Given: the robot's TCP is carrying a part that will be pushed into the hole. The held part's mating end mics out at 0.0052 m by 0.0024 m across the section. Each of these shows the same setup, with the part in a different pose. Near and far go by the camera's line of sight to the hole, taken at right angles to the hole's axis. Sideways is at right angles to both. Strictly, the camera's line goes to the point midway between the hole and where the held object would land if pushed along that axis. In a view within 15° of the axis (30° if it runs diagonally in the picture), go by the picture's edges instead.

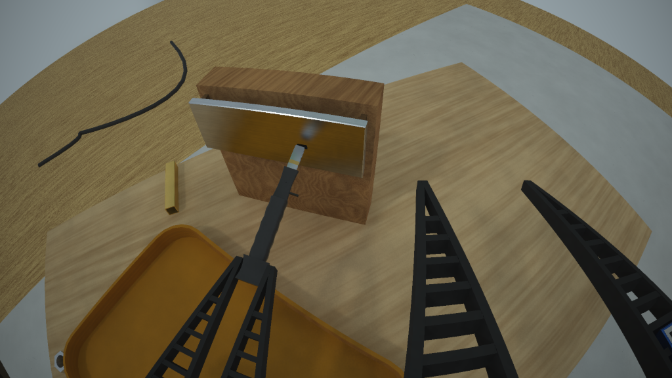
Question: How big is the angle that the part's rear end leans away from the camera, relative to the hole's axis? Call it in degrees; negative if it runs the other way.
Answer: +11
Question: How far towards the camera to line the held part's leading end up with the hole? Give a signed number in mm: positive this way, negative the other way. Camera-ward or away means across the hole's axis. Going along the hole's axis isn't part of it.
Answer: -3.2
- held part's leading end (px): (300, 147)
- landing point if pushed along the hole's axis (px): (302, 142)
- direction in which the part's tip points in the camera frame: [0.27, -0.86, 0.43]

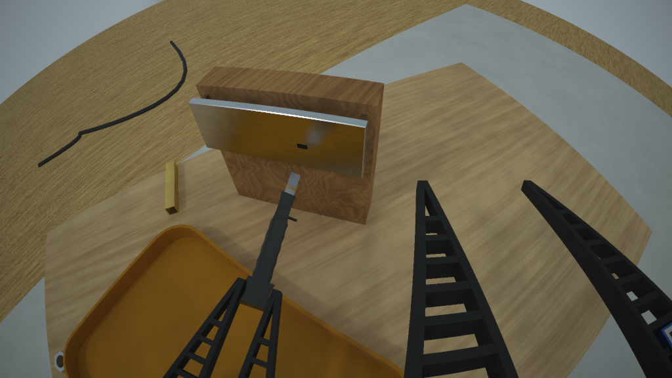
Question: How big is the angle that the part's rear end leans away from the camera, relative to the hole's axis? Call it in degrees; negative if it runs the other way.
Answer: -2
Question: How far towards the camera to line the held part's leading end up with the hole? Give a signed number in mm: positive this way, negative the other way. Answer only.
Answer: +9.0
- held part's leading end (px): (295, 174)
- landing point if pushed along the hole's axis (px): (303, 158)
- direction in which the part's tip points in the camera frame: [0.18, -0.77, 0.61]

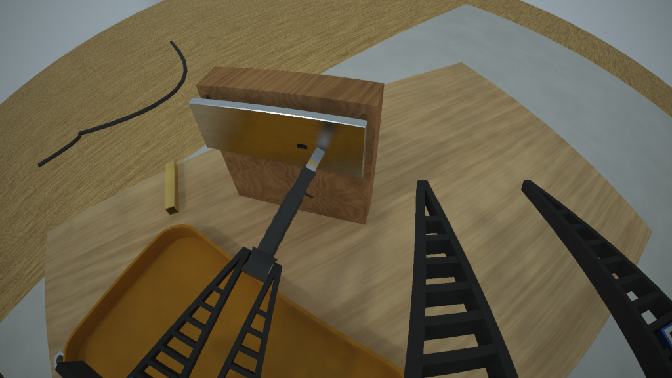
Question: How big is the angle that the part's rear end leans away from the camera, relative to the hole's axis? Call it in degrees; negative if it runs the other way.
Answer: +9
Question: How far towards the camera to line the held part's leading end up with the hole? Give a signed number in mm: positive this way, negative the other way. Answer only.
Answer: -4.1
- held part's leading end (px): (320, 150)
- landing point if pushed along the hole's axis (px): (320, 149)
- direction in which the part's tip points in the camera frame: [0.38, -0.79, 0.48]

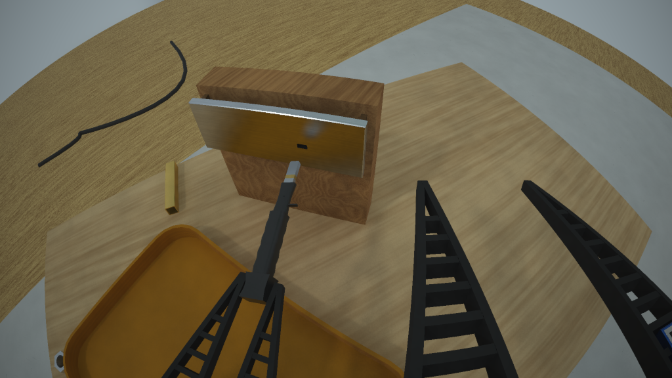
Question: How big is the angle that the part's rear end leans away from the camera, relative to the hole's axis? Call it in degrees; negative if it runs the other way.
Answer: +1
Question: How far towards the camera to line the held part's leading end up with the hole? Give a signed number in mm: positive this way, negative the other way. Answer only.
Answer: +1.3
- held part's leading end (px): (295, 162)
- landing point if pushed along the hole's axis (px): (302, 148)
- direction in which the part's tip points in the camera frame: [0.17, -0.81, 0.55]

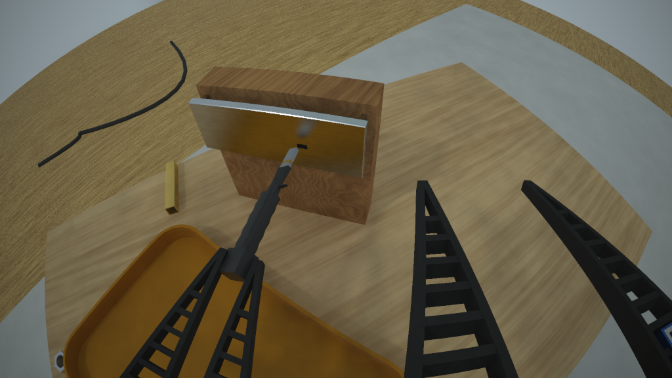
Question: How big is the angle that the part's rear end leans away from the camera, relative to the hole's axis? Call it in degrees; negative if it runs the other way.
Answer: 0
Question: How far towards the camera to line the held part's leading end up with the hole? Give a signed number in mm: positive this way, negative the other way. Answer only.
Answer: -1.5
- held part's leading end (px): (294, 149)
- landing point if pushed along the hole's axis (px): (297, 142)
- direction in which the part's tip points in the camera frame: [0.27, -0.75, 0.60]

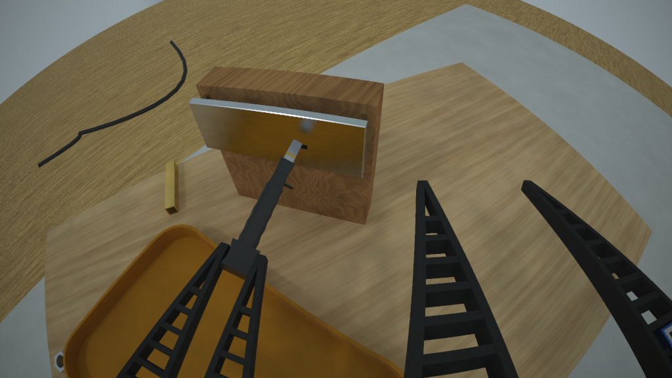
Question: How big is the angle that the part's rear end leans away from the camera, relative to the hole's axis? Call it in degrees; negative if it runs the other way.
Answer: 0
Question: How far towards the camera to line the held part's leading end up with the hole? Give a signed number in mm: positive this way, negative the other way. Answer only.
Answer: -6.8
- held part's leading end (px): (297, 142)
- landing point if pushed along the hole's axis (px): (300, 136)
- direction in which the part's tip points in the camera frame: [0.27, -0.75, 0.60]

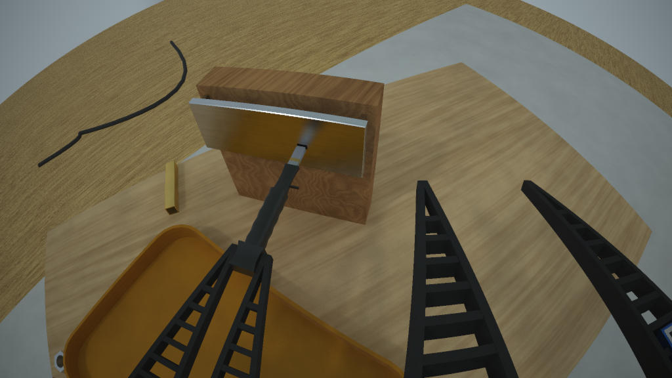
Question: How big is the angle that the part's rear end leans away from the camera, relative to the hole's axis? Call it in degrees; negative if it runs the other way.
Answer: 0
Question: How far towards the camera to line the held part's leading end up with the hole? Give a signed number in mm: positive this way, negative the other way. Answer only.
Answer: 0.0
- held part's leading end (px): (301, 147)
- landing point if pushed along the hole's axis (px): (302, 146)
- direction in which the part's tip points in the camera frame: [0.27, -0.75, 0.60]

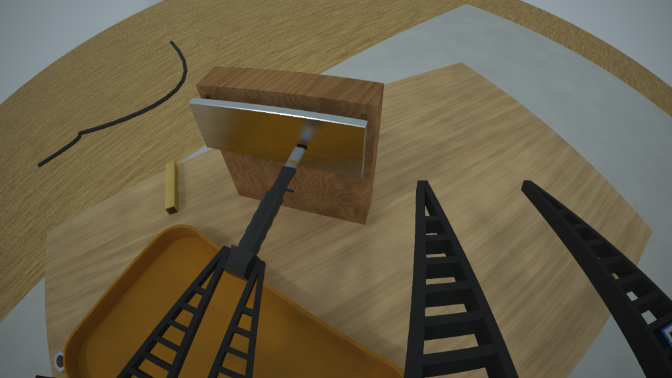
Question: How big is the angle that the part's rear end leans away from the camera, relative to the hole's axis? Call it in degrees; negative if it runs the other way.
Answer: +5
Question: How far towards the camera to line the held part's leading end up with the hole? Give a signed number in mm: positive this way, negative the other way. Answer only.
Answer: -1.1
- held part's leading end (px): (300, 148)
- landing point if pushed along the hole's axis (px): (302, 144)
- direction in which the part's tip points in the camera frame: [0.33, -0.79, 0.52]
